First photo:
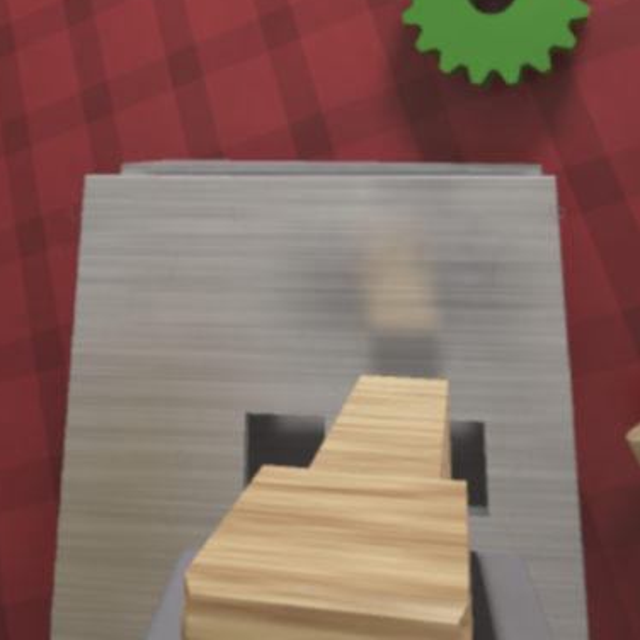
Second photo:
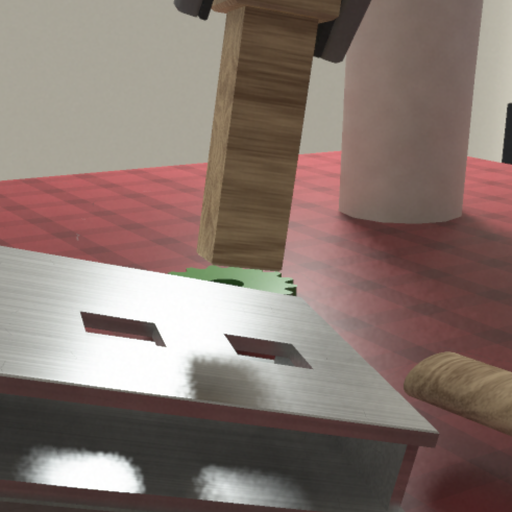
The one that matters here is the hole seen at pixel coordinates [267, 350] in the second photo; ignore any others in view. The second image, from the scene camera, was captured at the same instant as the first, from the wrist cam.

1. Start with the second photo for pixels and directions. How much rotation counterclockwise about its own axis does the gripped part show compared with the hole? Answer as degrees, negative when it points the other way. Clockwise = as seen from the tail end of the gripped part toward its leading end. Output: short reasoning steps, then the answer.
Across its leading end, its midline runs from (205, 259) to (269, 266)
Matched to the hole, that would run from (205, 259) to (269, 266)
So it's rolled about 0°
So: 0
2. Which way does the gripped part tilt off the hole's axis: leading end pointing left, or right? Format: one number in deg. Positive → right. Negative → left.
+6
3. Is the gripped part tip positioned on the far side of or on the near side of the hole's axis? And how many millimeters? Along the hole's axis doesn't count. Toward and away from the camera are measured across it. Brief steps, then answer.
The second photo: leading end at (237, 263), hole at (267, 350)
The first photo: leading end at (405, 426), hole at (444, 466)
Let g be the gap along the axis, d the offset away from the second photo's camera, and s the offset to the right in the second photo
s ≈ -12.7 mm
In the second photo it looks 20.3 mm out along the axis: 0.96 g + 0.28 d + 0.01 s = 20.3
In the first photo it looks -7.1 mm out along the axis: 0.41 g - 0.84 d + 0.35 s = -7.1
Solving: g = 17.8 mm, d = 11.9 mm
So: 11.9 mm to the far side
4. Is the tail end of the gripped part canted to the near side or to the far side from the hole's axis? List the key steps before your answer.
If it were straight, the gripped part would be seen about 79° from end-on
It's seen about 83° from end-on
Its tail end leans 83 - 79 = 4° to the far side, so its leading end points to the near side
So: far side
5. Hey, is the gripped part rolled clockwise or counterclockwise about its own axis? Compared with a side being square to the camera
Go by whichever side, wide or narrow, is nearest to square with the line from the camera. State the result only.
counterclockwise
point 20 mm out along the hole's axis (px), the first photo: (449, 517)
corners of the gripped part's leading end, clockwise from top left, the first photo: (364, 378), (444, 382), (448, 478), (364, 471)
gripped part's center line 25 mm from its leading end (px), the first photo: (393, 474)
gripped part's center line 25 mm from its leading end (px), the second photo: (251, 166)
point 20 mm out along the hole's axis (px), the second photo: (286, 275)
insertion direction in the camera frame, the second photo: [-0.23, 0.93, 0.29]
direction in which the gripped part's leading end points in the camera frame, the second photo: [-0.14, 0.97, 0.22]
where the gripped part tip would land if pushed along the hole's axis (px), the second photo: (222, 327)
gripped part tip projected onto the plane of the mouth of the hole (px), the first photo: (405, 393)
